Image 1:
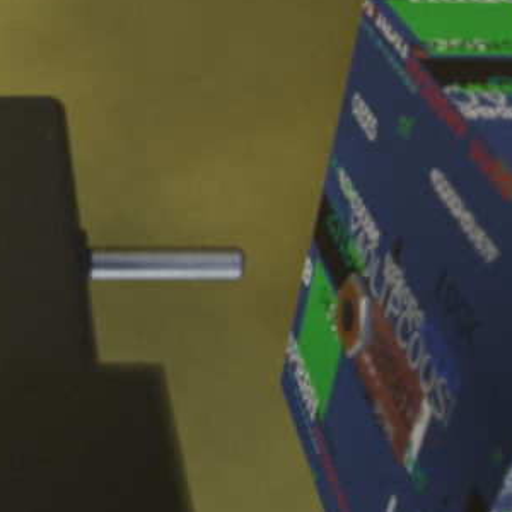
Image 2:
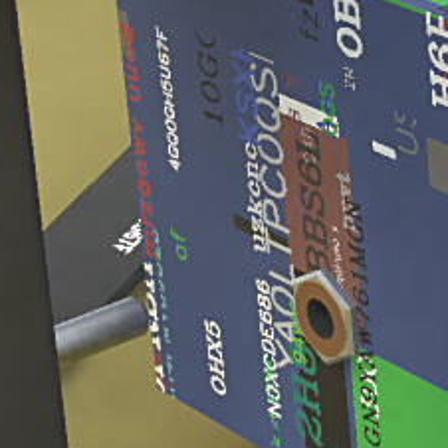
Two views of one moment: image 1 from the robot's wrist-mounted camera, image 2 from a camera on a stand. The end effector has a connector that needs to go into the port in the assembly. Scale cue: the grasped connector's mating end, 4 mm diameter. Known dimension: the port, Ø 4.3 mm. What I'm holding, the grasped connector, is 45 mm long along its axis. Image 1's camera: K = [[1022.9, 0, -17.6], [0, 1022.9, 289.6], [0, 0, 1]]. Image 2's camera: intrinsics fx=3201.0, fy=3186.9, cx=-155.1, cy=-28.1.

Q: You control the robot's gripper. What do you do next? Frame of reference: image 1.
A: Move the connector 6.1 mm toward the bottom of the picture and 7.4 mm to the far side. Then push it straight in.
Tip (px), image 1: (242, 263)
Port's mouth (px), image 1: (348, 315)
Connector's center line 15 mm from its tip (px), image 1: (111, 263)
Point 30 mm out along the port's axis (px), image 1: (101, 314)
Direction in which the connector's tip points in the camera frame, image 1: [1.00, 0.00, -0.01]
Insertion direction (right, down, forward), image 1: [1.00, 0.00, -0.01]
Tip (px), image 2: (141, 314)
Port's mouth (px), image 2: (320, 318)
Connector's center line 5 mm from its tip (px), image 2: (99, 330)
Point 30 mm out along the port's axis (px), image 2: (68, 420)
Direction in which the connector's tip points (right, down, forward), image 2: [0.86, -0.27, 0.44]
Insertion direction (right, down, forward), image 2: [0.86, -0.27, 0.44]
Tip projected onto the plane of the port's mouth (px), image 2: (260, 267)
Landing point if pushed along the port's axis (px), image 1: (370, 263)
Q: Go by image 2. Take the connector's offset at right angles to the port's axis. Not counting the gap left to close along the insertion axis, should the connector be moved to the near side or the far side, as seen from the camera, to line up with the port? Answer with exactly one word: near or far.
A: near
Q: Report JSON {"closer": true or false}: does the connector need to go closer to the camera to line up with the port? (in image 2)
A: {"closer": true}
